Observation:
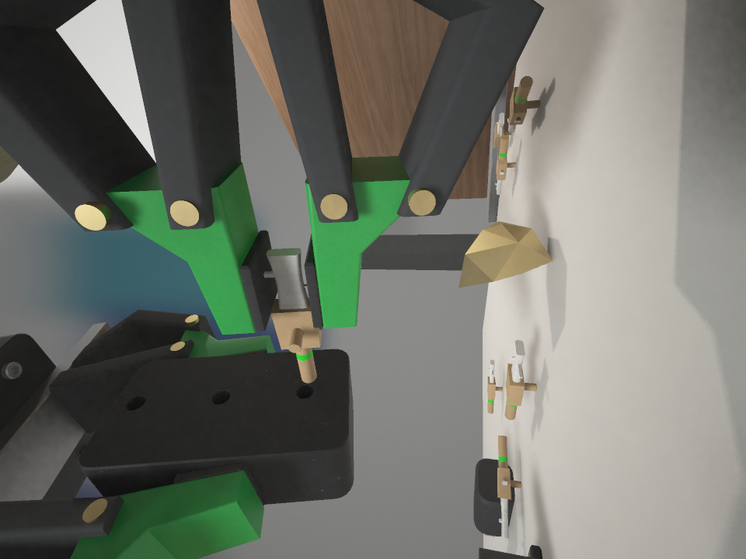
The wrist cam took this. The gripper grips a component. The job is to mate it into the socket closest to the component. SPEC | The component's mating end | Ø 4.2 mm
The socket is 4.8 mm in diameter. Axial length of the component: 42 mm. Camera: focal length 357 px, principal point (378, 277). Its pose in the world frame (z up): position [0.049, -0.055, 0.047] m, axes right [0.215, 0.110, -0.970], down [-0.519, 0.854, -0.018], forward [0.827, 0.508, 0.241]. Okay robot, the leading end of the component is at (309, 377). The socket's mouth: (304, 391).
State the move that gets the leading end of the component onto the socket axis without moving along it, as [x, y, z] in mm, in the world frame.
[-2.6, -0.1, 0.7]

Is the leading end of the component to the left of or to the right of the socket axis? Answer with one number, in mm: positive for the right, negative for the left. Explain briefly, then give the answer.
Tip at (309, 377), socket at (304, 391)
Gap along the axis ≈ 3.1 mm
Pushed straight in, it lands at (310, 384)
Its miss has a component of 6.9 px to the right
Scale that way ≈ 3.64 px/mm
Offset = 6.9 / 3.64 = 1.9 mm
=> 1.9

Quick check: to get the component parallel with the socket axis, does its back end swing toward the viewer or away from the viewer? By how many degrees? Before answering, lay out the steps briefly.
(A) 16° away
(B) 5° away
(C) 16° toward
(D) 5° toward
If it were straight, the component would be seen about 44° from end-on
It's seen about 39° from end-on
Its back end leans 44 - 39 = 5° toward the viewer, so its tip points away from the viewer
=> B

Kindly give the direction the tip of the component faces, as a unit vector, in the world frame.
[0.08, 0.99, 0.12]

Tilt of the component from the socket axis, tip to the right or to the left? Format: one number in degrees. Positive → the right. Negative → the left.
1

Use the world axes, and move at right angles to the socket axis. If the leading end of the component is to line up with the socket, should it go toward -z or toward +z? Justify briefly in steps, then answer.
Move to the right ≈ -1.9 mm, along [0.50, 0.08, -0.86]
Move away from the viewer ≈ -1.9 mm, along [0.87, -0.05, 0.50]
z: -1.9 × -0.86 + -1.9 × 0.5 = 0.7 mm
=> +z

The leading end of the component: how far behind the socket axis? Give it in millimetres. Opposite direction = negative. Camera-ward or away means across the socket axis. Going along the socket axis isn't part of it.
1.9

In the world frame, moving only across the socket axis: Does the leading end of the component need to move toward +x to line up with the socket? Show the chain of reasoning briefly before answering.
Move to the right ≈ -1.9 mm, along [0.50, 0.08, -0.86]
Move away from the viewer ≈ -1.9 mm, along [0.87, -0.05, 0.50]
x: -1.9 × 0.5 + -1.9 × 0.87 = -2.6 mm
=> No
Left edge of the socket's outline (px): (296, 393)
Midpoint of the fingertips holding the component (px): (295, 306)
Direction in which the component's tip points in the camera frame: [0.01, 0.80, 0.60]
